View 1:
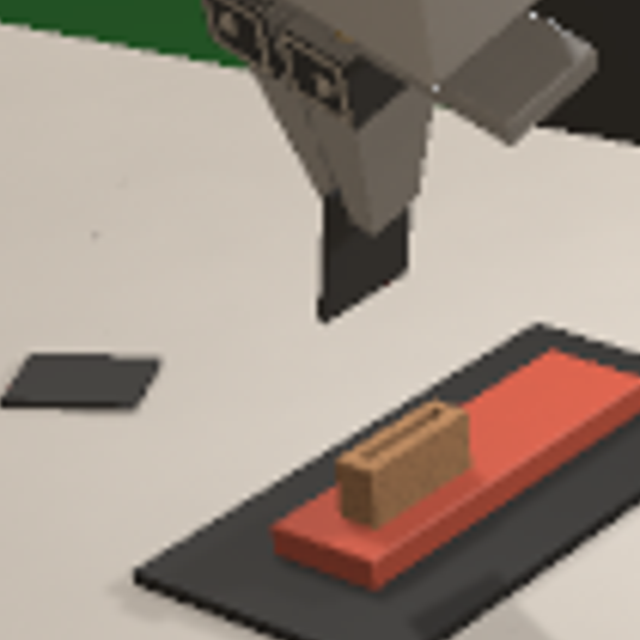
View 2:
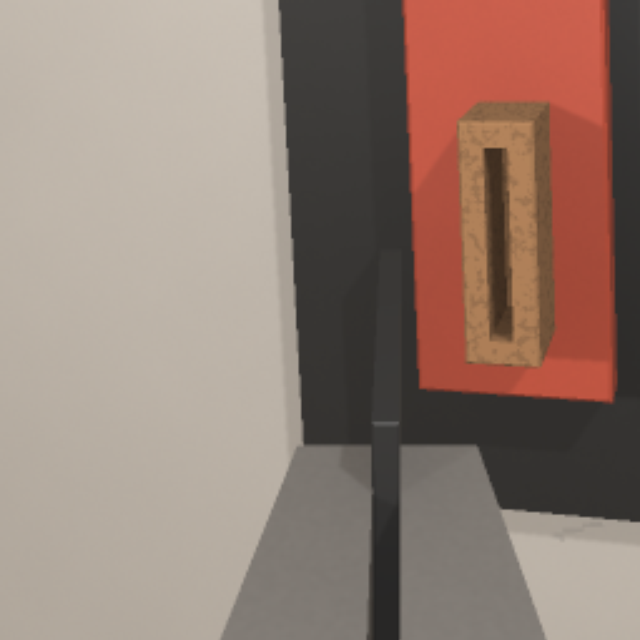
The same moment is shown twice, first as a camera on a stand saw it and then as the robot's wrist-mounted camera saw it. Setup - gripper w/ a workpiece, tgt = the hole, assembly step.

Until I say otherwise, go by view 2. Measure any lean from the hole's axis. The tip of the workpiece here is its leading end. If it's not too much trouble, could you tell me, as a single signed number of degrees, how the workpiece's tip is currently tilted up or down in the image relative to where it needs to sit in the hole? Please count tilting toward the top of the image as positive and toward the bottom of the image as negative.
+5°

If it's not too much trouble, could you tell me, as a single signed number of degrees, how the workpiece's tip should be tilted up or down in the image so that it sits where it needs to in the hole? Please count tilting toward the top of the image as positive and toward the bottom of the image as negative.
-5°

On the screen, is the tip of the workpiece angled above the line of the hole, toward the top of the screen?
Yes

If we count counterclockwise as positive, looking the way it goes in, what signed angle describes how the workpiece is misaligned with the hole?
-3°

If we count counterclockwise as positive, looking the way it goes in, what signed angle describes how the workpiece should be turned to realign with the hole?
3°

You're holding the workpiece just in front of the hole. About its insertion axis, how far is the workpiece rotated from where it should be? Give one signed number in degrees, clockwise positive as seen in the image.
+3°

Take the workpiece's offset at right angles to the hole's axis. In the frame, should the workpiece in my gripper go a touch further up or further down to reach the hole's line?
up

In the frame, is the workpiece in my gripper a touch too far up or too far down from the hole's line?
down

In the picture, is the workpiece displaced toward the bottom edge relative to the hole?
Yes

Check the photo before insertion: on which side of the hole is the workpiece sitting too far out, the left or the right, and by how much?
The left, 5.2 mm

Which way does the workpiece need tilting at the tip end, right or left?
Right

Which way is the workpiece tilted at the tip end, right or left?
Left

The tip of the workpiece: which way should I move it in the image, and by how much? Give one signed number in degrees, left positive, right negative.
-15°
